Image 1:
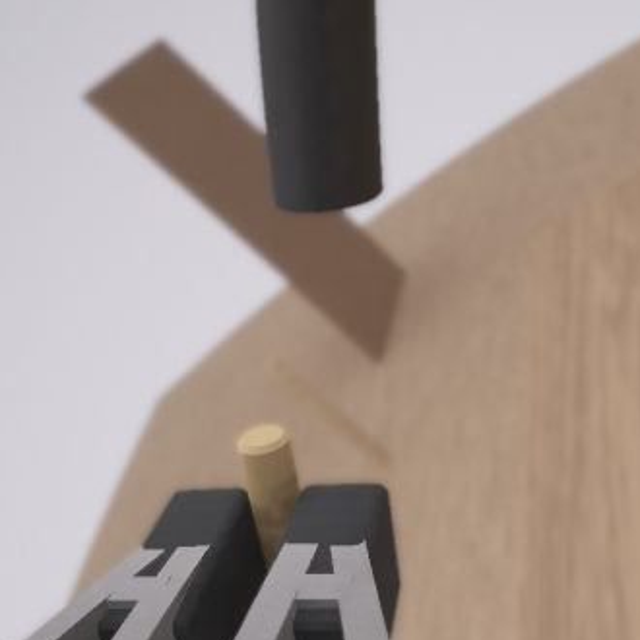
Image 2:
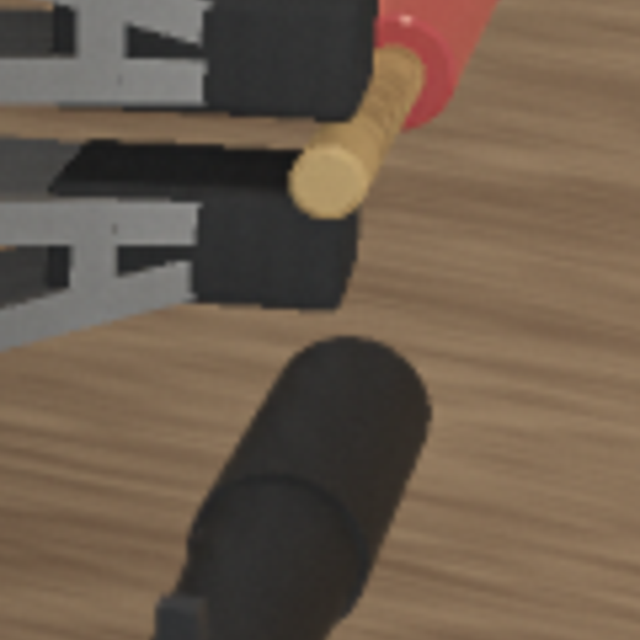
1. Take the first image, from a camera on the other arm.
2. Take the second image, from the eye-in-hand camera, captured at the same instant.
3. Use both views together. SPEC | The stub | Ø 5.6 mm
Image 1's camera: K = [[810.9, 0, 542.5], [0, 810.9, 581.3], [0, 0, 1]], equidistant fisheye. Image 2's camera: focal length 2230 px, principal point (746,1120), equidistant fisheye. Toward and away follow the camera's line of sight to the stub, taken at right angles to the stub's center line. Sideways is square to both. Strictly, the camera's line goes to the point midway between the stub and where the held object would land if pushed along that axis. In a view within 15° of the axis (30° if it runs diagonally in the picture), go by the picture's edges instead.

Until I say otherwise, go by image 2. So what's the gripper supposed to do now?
Swing the held part's back end 2° right and 3° to the near side, pivoting on its leading end. Shift the held part 8 mm left and 6 mm to the near side. Then push it straight on.
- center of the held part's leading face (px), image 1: (328,197)
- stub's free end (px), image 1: (262,435)
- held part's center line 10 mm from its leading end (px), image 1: (320,95)
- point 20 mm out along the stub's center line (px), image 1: (226,246)
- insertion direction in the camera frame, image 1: [0.00, 0.76, 0.65]
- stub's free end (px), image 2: (326,184)
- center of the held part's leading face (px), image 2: (351,409)
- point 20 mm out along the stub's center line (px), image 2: (279,265)
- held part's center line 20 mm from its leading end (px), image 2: (284,542)
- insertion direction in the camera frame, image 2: [-0.02, -0.63, 0.78]
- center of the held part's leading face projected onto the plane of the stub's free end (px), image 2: (394,302)
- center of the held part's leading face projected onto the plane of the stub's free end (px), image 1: (353,405)
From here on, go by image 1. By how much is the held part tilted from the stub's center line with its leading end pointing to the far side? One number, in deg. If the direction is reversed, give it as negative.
3
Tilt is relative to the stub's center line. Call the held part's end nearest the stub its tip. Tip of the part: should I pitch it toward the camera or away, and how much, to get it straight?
Toward, 3°
